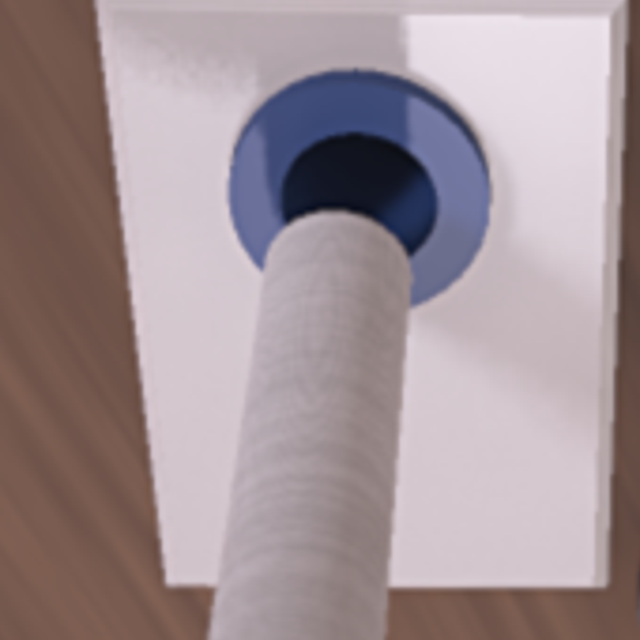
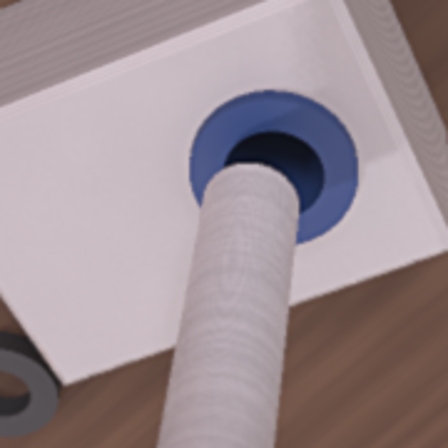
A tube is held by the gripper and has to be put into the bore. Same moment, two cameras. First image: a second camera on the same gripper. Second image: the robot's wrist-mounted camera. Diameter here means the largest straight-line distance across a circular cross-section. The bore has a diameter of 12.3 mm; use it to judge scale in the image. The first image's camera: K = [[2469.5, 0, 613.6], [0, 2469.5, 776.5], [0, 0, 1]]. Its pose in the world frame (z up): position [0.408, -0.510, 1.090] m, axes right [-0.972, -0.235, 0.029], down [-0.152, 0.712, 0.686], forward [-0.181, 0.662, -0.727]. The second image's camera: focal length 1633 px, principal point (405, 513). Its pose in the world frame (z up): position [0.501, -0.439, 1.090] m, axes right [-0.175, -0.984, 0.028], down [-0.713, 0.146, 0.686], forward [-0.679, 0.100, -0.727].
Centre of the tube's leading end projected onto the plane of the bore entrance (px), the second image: (253, 172)
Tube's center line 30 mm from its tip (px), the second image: (228, 364)
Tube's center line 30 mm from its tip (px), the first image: (310, 526)
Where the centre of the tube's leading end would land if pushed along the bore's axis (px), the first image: (343, 226)
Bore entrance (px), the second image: (273, 176)
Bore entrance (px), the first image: (359, 203)
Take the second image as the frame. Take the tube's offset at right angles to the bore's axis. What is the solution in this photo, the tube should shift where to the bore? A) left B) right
B
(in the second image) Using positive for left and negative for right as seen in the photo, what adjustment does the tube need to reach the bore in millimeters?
-2.4 mm
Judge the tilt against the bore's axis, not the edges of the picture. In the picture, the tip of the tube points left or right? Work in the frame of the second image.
right
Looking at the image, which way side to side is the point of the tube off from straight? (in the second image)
Right
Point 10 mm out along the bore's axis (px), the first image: (353, 272)
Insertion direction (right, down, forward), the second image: [-0.03, -0.69, 0.73]
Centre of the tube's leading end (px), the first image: (338, 275)
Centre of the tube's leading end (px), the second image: (251, 205)
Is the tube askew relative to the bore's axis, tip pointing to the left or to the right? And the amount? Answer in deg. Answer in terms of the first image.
0°
